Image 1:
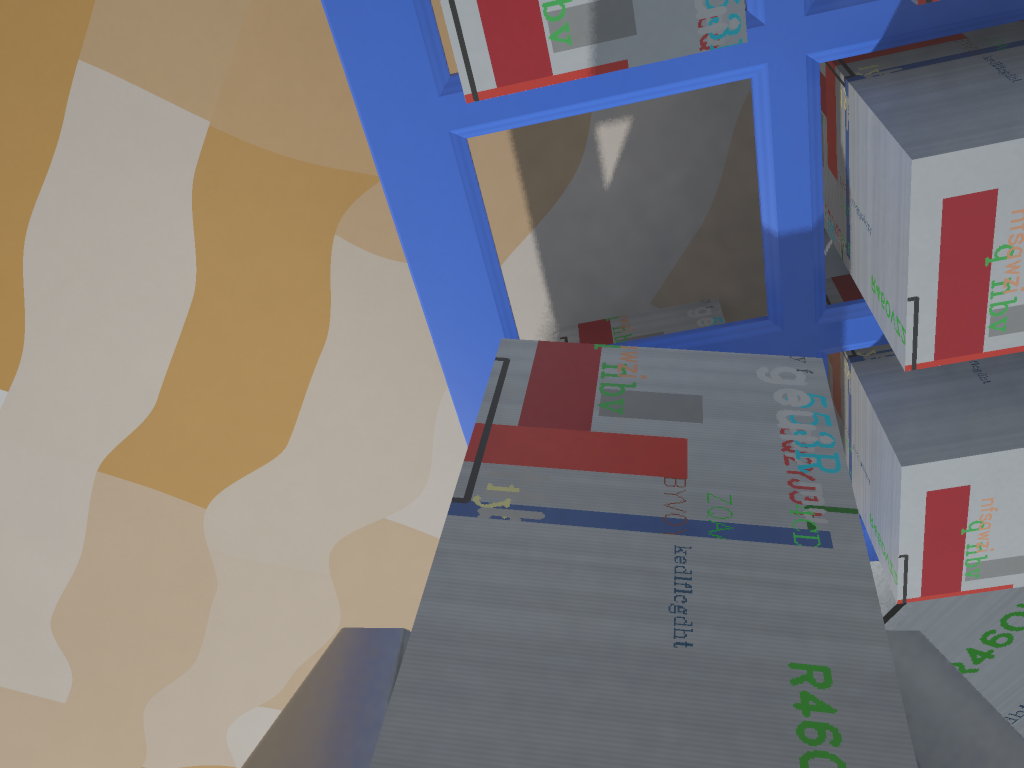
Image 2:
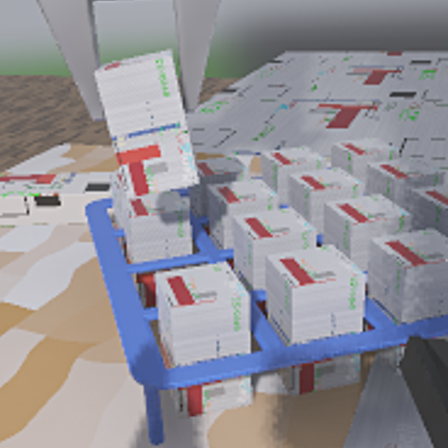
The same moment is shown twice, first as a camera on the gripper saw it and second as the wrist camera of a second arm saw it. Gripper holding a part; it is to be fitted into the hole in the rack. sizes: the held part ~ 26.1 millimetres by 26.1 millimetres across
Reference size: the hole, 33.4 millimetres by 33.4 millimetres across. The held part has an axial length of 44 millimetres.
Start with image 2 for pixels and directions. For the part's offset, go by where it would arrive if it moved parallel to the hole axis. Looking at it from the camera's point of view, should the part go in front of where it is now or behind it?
behind
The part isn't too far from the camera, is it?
No, it isn't.
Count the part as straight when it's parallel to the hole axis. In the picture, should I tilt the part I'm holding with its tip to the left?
Yes
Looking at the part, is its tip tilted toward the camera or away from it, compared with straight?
toward
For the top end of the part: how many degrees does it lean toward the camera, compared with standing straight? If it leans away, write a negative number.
-3.7°
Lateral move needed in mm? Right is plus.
2.3 mm
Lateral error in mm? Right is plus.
-2.3 mm
